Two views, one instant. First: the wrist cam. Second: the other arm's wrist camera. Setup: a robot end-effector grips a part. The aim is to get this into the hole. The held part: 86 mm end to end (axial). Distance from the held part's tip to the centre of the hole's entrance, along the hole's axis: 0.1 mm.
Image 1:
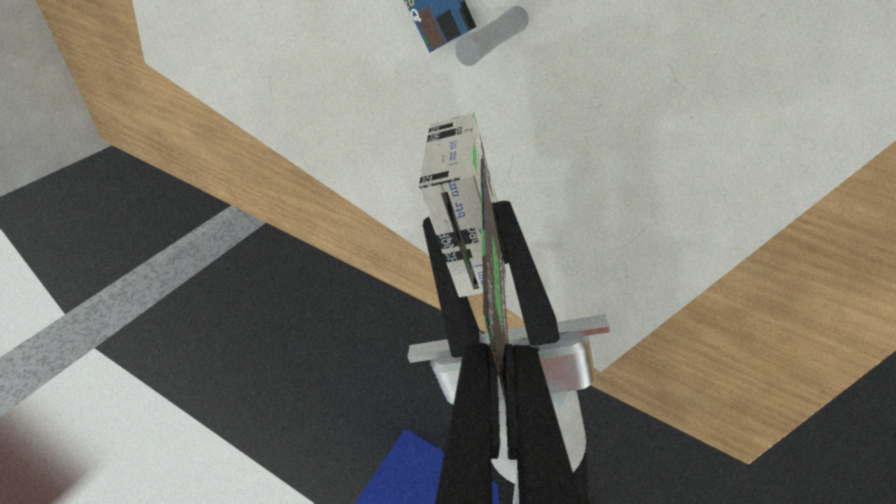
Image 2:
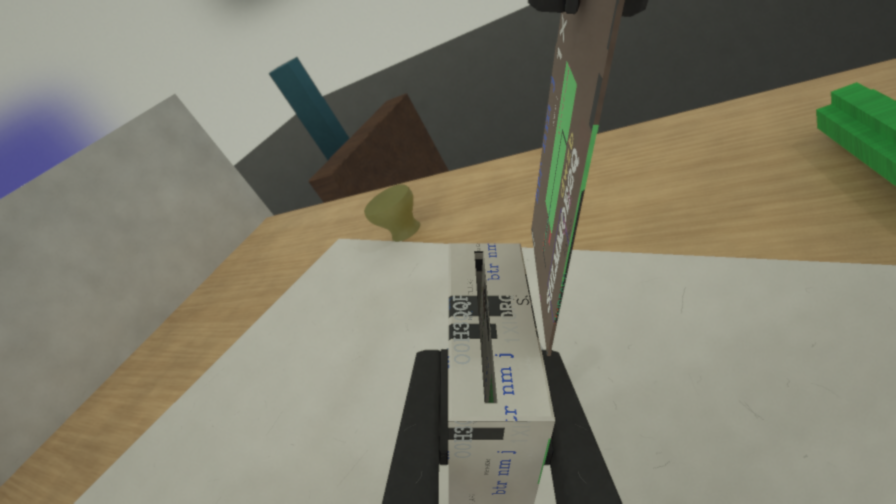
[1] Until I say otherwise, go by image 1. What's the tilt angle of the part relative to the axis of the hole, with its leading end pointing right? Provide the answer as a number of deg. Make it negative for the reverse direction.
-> 0
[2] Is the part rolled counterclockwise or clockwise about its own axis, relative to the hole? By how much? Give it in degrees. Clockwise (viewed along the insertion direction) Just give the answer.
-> 3° clockwise
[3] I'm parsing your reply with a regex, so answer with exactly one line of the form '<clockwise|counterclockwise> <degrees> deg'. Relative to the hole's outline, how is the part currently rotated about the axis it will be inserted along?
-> clockwise 3 deg
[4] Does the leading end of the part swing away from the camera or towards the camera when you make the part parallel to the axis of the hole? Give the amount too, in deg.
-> 0°
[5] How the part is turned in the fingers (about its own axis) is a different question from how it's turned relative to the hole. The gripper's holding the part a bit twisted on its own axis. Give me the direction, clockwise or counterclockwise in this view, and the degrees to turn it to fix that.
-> Clockwise, 13°
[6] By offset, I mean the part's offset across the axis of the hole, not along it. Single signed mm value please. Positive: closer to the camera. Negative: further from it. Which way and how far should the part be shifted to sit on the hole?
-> -16.1
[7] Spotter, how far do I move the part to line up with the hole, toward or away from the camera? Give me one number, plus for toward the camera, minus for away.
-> -16.1 mm
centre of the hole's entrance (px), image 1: (461, 244)
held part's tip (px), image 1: (492, 214)
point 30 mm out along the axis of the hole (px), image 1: (459, 289)
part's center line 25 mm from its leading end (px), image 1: (494, 250)
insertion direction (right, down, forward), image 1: [0.04, -0.62, 0.79]
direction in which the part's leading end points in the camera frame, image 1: [0.04, -0.62, 0.79]
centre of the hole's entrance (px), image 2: (483, 314)
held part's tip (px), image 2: (539, 283)
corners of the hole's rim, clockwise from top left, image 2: (474, 250), (483, 250), (497, 403), (484, 403)
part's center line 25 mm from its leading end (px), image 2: (550, 213)
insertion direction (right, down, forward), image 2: [0.00, 0.78, 0.63]
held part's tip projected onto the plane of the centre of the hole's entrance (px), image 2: (539, 284)
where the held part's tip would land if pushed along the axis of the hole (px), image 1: (492, 214)
